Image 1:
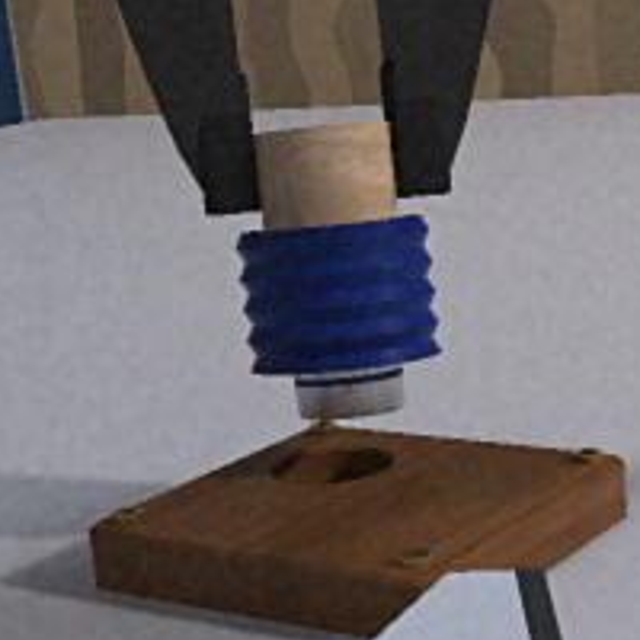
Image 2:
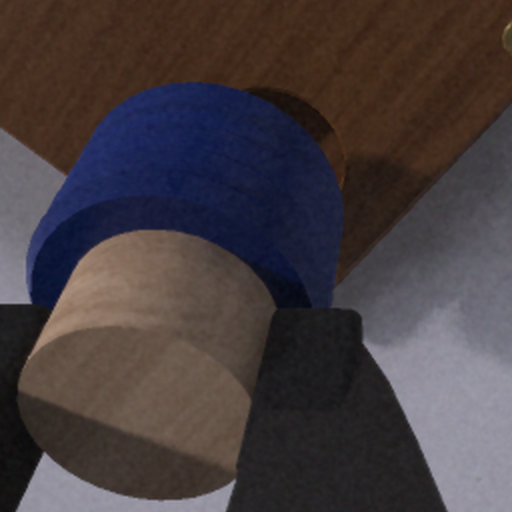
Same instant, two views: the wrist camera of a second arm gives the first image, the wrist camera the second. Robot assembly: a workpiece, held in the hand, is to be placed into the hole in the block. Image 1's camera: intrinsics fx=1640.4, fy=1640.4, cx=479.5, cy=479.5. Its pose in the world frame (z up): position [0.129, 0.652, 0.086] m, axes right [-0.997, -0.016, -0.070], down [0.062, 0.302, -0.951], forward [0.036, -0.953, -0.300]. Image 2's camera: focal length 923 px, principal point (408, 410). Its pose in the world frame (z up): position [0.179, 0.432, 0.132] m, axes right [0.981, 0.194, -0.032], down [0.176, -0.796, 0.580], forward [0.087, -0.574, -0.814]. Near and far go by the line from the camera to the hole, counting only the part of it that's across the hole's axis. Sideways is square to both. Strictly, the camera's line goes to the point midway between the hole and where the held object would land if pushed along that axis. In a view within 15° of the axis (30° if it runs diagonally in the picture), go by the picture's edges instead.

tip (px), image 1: (352, 411)
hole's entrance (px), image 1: (331, 464)
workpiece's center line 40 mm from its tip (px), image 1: (325, 174)
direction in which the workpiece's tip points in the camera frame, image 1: [0.10, 0.98, 0.18]
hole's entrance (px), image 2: (270, 166)
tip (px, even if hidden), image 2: (225, 175)
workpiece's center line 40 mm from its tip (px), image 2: (157, 369)
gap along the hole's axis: 1.0 cm
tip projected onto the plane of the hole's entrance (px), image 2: (238, 149)
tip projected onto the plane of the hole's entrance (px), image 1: (357, 465)
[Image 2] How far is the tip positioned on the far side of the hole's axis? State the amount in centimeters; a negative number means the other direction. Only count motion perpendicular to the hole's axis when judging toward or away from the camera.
0.0
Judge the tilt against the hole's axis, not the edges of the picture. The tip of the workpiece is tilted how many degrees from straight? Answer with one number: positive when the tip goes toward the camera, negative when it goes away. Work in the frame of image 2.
+6.1°
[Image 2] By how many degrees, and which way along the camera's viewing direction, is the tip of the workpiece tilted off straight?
6.1° toward the camera
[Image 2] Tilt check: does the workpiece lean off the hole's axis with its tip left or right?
left
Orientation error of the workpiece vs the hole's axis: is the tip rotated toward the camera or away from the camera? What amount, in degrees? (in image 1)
toward, 7.1°
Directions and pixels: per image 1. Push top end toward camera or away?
toward
